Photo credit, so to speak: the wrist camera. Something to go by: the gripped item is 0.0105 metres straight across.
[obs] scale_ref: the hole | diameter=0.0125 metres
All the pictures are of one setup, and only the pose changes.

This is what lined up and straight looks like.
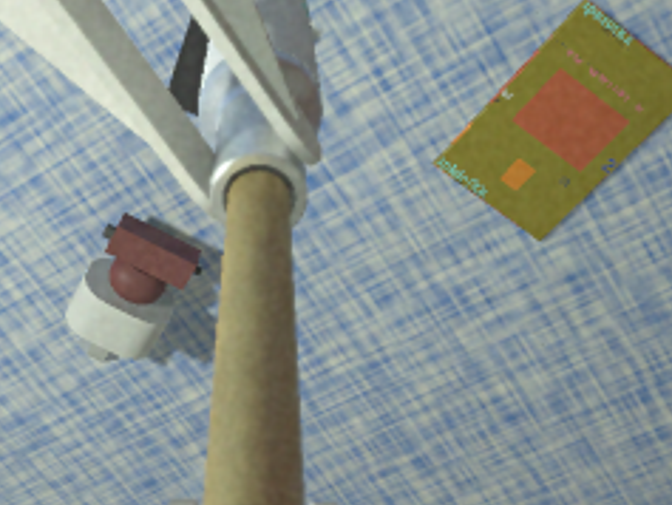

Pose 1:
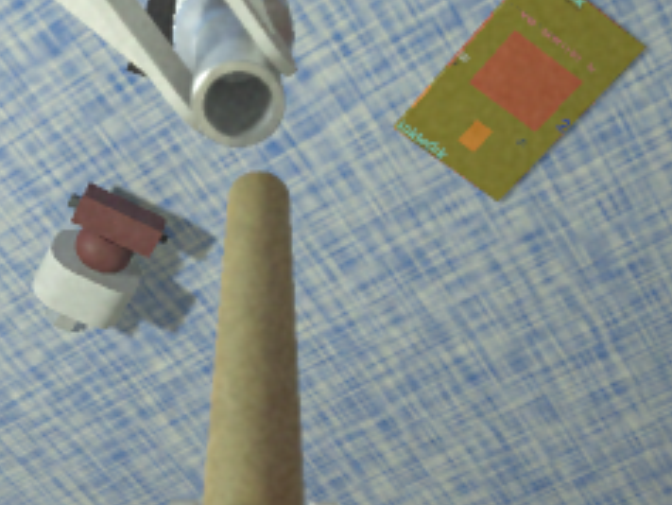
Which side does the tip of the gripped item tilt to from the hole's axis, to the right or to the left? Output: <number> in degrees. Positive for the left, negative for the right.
-3
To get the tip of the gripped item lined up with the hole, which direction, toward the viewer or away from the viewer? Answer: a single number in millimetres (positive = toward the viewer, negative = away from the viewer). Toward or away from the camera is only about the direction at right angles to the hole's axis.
12.5
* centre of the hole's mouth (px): (238, 104)
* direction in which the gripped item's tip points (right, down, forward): [0.02, -0.40, 0.92]

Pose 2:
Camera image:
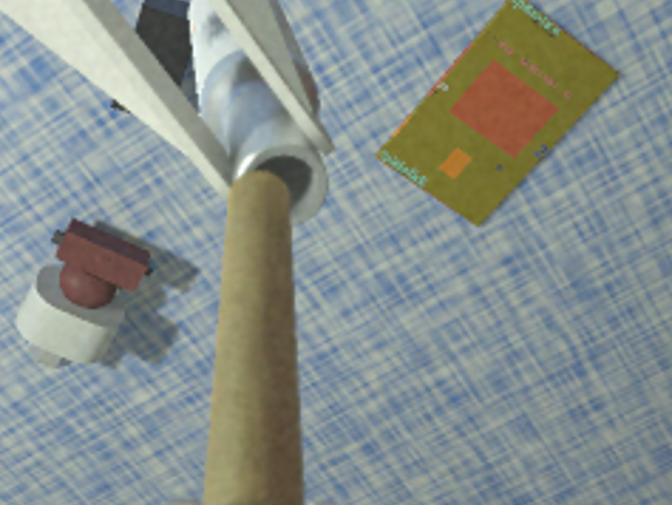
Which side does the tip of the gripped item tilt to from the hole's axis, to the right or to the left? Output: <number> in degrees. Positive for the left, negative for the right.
-6
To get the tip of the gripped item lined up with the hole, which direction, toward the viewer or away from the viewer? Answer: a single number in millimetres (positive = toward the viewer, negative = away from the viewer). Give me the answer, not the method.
-2.8
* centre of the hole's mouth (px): (282, 187)
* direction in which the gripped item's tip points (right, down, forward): [0.02, -0.40, 0.92]

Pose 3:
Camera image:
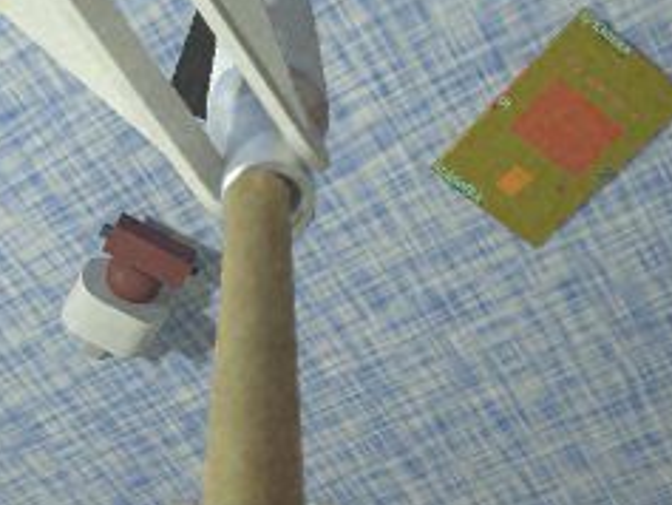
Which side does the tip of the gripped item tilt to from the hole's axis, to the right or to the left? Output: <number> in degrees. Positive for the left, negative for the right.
0
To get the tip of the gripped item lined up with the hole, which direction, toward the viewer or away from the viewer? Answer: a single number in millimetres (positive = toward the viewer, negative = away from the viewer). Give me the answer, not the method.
-2.0
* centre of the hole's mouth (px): (268, 204)
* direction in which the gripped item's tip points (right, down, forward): [0.02, -0.40, 0.92]

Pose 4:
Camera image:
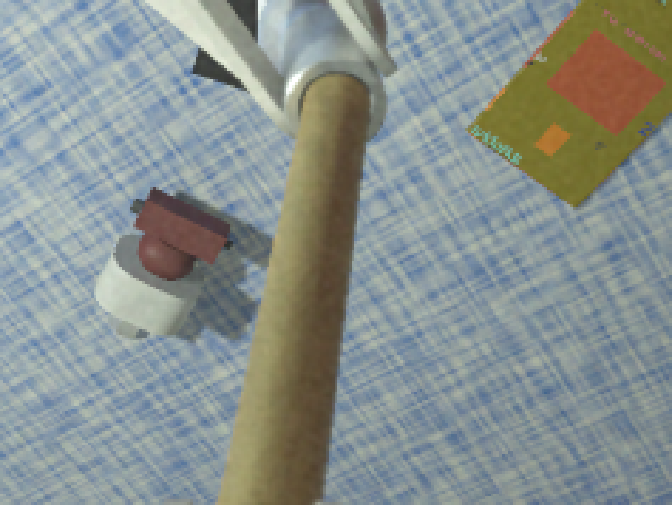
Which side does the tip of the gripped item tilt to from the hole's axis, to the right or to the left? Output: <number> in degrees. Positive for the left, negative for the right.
-11
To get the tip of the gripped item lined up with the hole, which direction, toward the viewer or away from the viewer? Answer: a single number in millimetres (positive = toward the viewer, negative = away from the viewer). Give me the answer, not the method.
-1.7
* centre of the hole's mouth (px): (335, 107)
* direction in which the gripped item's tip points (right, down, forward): [0.16, -0.60, 0.78]

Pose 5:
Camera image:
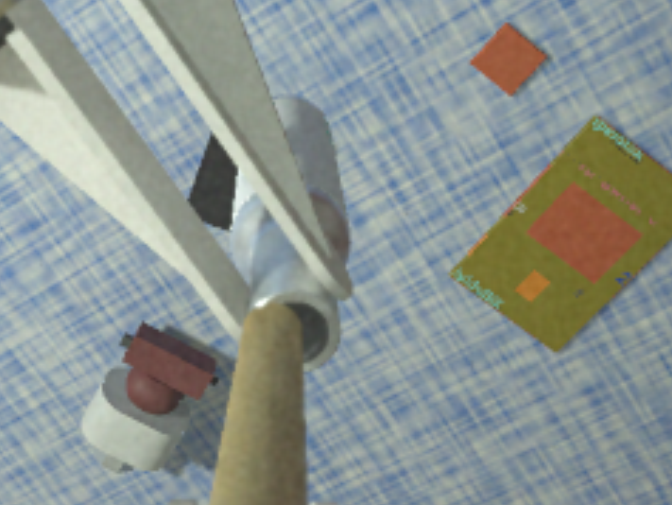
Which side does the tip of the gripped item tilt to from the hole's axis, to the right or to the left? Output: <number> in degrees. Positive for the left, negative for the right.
-1
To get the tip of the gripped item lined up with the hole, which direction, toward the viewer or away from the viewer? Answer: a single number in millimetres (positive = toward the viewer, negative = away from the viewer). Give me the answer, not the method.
-1.0
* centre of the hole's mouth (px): (294, 333)
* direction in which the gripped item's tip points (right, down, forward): [0.04, -0.10, 0.99]

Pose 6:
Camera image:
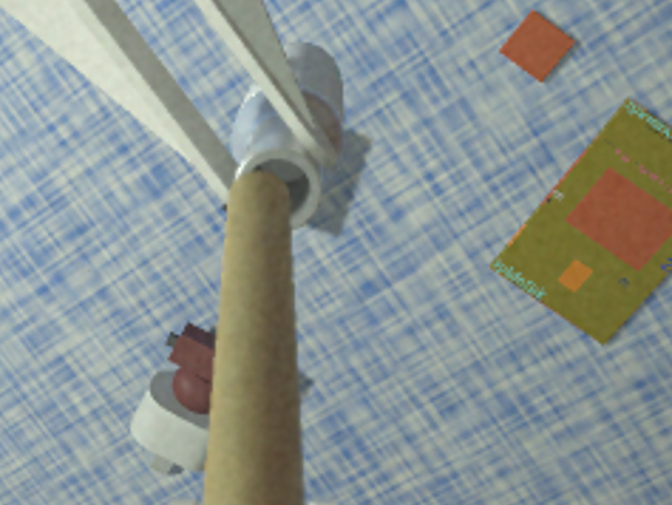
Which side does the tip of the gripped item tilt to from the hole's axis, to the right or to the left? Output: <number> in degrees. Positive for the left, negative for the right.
6
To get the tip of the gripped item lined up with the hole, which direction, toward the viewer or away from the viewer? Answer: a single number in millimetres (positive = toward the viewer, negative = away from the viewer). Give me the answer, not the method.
-3.0
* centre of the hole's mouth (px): (277, 191)
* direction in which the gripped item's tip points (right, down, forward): [0.02, -0.40, 0.92]

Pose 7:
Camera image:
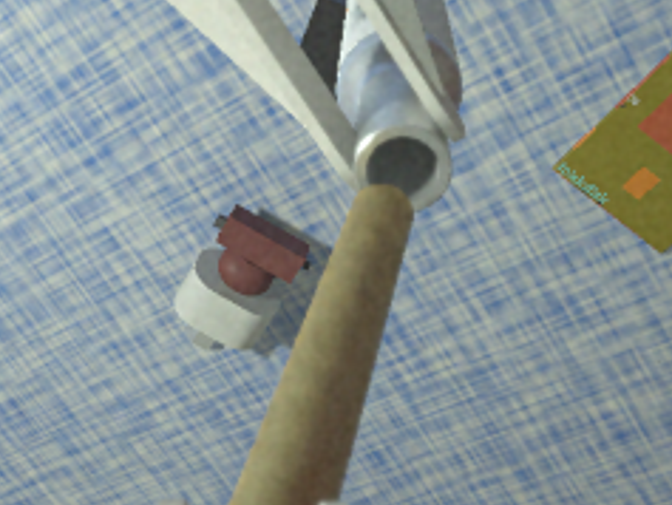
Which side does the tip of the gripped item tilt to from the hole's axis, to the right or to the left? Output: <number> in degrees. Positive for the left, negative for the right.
-8
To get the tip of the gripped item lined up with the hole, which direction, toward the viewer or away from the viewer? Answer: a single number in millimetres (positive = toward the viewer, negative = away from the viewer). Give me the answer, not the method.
5.3
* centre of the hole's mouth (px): (402, 170)
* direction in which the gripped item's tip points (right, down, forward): [0.26, -0.37, 0.89]
